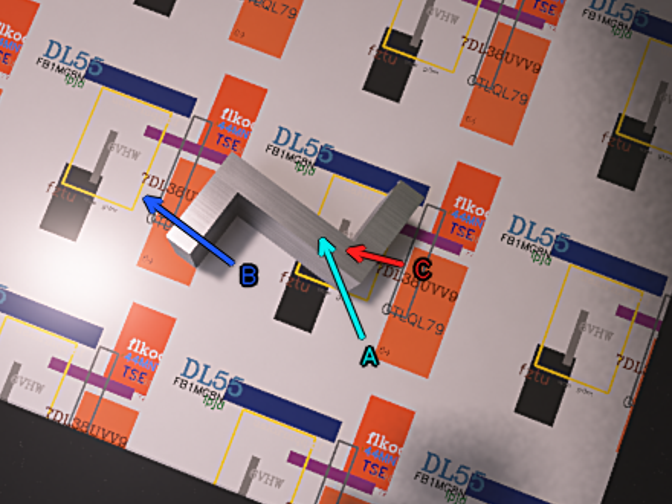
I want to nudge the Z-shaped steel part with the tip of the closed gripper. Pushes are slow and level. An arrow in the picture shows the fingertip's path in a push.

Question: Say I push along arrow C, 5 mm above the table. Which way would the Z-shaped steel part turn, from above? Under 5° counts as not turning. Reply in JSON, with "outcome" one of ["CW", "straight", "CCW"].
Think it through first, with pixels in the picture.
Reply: The push goes from [401, 264] to [349, 250].
In the picture, it goes mostly left.
The center of mass is at [291, 227]. Projected to the push's height, it's at [288, 234].
The push's line passes through the center of mass.
Pushing left, through the center of mass, slides it with almost no turn.
Answer: {"outcome": "straight"}
